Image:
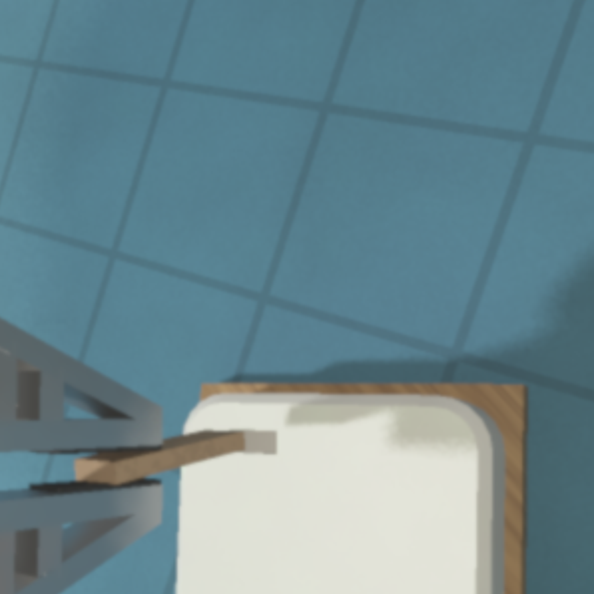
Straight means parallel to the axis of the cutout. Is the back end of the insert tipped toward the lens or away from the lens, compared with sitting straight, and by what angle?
Away from the lens, 11°

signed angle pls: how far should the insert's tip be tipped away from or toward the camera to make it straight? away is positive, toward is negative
+11°

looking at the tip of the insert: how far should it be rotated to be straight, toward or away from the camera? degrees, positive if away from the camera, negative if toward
+11°

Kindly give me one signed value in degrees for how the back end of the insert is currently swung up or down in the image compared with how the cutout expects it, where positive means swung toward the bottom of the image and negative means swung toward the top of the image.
+10°

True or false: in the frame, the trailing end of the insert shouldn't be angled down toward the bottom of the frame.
True
